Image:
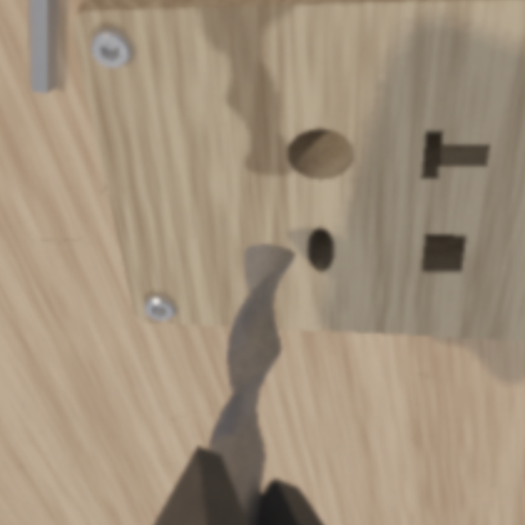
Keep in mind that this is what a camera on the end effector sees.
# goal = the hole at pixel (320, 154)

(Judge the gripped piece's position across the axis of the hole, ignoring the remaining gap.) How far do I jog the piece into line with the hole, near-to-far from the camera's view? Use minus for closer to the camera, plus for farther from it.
-9.8 mm

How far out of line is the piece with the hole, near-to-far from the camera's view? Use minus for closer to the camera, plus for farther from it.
+9.8 mm

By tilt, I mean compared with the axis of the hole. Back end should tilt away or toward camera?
away

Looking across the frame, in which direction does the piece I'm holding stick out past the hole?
To the left.
